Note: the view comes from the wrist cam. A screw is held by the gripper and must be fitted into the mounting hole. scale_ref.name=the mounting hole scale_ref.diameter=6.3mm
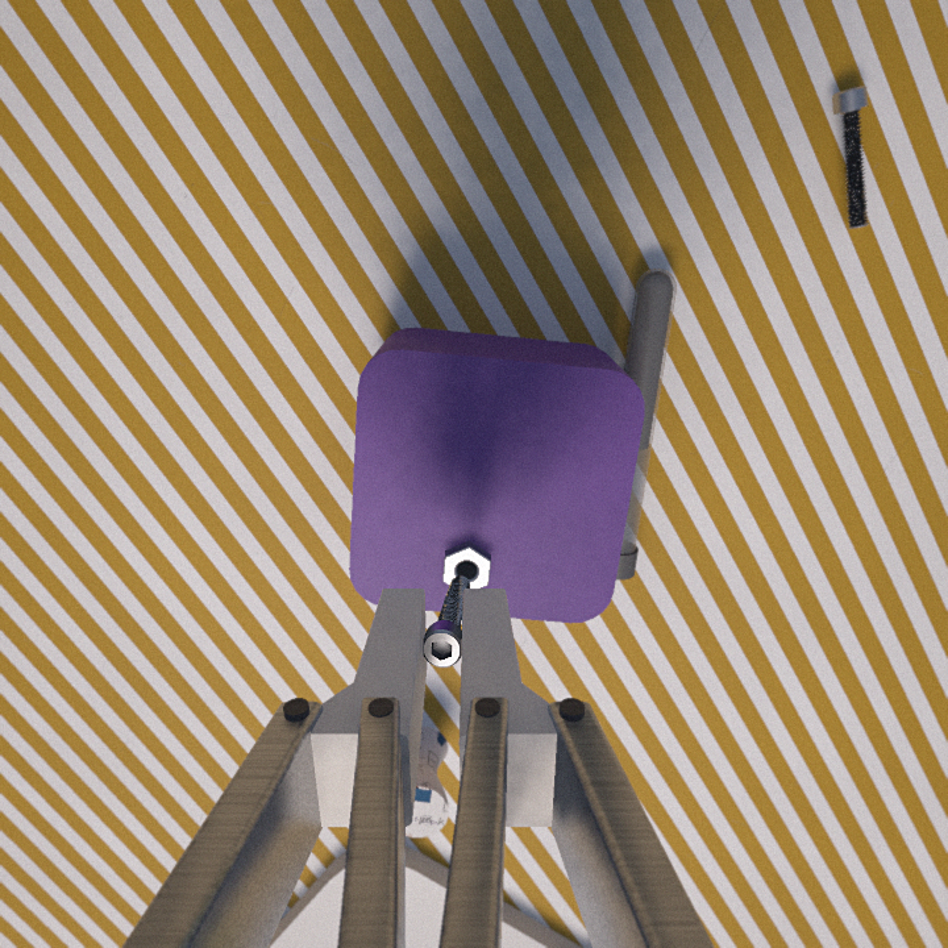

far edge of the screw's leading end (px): (460, 595)
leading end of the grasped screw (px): (460, 585)
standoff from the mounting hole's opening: 14.3 mm

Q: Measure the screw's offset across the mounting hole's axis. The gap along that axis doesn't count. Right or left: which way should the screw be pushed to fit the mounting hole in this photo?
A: It should be pushed to the right.

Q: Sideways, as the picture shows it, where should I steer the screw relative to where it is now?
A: Further right

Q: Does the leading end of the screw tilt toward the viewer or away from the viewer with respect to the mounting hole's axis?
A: away

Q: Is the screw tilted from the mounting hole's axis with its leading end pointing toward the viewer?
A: no
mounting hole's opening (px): (466, 571)
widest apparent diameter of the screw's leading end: 21 px
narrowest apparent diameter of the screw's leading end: 19 px

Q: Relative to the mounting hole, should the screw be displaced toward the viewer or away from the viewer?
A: Away from the viewer

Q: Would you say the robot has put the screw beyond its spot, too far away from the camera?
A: No
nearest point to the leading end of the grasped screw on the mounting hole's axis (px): (466, 594)
